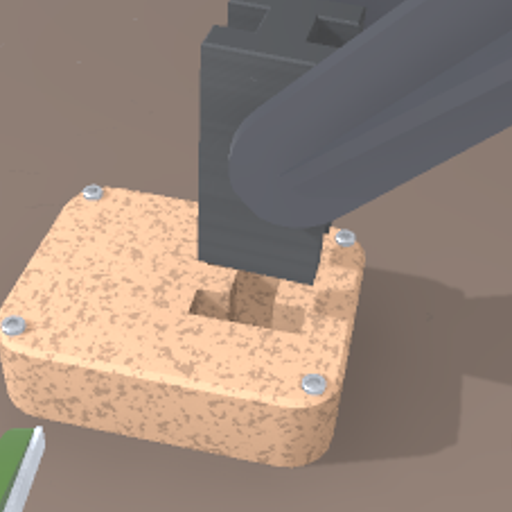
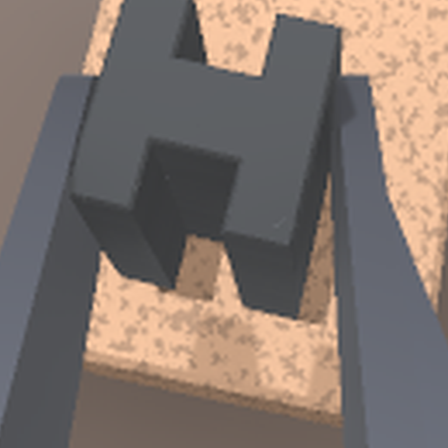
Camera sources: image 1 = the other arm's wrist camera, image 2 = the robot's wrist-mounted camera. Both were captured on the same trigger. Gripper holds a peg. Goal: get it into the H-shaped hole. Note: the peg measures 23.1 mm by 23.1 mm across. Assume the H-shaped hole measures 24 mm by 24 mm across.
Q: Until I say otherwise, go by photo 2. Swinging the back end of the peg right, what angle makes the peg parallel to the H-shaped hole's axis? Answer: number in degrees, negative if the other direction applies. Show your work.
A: Bottom at x=231, y=209
30 mm back along its center line: x=216, y=150
If it were straight, that would be at x=220, y=149
The difference has a component of 4.0 px left
At about 8.99 px/mm, that's 4.0 / 8.99 = 0.4 mm
Its back end leans asin(0.4 / 30) = 1° that way, so its bottom points right
So: 1
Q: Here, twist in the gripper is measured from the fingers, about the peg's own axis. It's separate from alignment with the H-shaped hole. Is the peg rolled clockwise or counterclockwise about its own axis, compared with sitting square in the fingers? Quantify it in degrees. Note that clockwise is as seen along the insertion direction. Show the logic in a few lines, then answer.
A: Across its bottom, its midline runs from x=149, y=190 to x=314, y=229
Square in the fingers, that would run from x=146, y=210 to x=316, y=209
So it's rolled about 14° clockwise
So: Clockwise, 14°
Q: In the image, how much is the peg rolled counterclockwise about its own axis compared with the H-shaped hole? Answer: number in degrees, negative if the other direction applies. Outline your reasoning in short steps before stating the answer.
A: Across its bottom, its midline runs from x=149, y=190 to x=314, y=229
Matched to the H-shaped hole, that would run from x=149, y=193 to x=314, y=225
So it's rolled about 2° clockwise
So: -2
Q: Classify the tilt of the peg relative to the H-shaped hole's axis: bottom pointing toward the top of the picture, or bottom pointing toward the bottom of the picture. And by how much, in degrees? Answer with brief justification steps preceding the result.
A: Bottom at x=231, y=209
30 mm back along its center line: x=216, y=150
If it were straight, that would be at x=220, y=149
The difference has a component of 0.8 px toward the bottom of the picture
At about 8.95 px/mm, that's 0.8 / 8.95 = 0.1 mm
Its back end leans asin(0.1 / 30) = 0° that way
So: 0°
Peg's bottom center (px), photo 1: x=268, y=237
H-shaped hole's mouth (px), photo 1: x=255, y=286
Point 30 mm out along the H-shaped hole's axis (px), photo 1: x=263, y=172
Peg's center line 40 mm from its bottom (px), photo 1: x=284, y=59
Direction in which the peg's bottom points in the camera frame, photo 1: [-0.08, 0.72, 0.69]
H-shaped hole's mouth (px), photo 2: x=258, y=221
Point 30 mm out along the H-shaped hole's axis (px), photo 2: x=252, y=169
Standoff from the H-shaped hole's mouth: 16.3 mm
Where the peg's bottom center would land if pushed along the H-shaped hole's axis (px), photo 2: x=235, y=235
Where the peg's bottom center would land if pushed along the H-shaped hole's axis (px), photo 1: x=263, y=296
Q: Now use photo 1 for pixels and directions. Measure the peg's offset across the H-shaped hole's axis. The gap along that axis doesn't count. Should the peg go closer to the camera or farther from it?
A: Farther
